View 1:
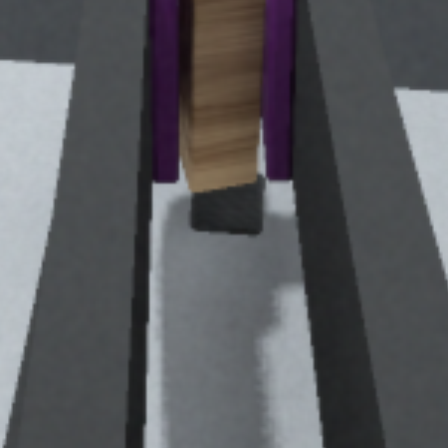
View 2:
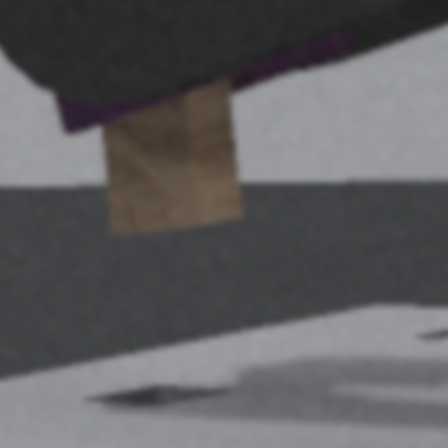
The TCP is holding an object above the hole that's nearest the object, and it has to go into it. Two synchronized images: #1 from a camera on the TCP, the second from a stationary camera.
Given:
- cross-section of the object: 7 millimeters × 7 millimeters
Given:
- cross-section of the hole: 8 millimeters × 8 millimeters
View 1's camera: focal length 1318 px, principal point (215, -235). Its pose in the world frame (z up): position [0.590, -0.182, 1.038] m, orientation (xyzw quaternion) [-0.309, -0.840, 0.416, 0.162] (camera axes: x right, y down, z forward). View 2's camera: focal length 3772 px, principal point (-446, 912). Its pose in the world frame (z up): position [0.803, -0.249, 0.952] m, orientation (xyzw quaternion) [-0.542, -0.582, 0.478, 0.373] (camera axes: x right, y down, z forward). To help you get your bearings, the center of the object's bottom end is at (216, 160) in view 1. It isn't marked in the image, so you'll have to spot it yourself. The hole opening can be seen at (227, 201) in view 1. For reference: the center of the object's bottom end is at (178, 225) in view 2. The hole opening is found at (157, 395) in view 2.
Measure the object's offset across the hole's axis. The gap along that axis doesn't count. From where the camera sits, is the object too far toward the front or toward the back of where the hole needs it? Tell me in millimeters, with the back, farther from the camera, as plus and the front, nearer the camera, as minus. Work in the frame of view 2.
-4 mm

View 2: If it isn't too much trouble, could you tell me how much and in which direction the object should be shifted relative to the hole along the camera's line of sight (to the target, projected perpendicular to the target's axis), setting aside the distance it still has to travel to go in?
4 mm away from the camera

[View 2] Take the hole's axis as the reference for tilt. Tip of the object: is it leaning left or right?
Right.

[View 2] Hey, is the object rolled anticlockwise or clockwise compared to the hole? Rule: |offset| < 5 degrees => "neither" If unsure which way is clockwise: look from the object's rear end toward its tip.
anticlockwise
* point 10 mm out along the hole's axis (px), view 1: (229, 143)
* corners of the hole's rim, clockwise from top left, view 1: (195, 167), (266, 173), (262, 236), (188, 230)
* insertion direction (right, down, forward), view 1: [-0.01, 0.80, 0.60]
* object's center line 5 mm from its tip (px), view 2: (170, 153)
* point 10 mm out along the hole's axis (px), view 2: (151, 254)
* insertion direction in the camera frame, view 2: [0.08, 0.96, 0.27]
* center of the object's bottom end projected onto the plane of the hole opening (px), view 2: (185, 400)
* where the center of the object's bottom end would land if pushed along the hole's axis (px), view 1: (214, 231)
